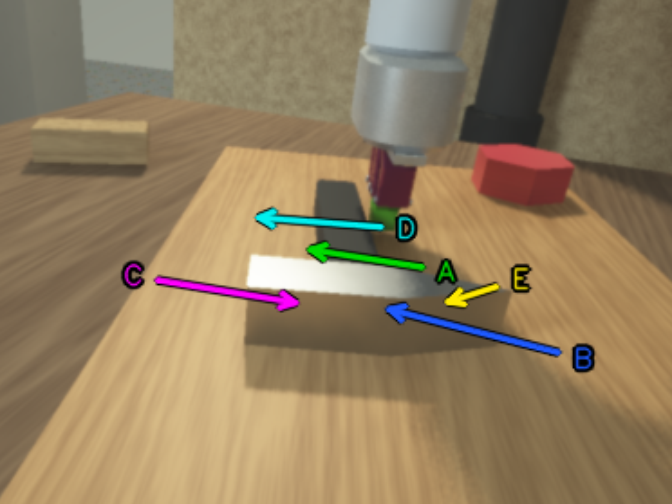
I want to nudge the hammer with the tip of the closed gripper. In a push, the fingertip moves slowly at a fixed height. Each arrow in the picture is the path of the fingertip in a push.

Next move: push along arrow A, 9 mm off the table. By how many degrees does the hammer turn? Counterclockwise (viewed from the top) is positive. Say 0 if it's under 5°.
31
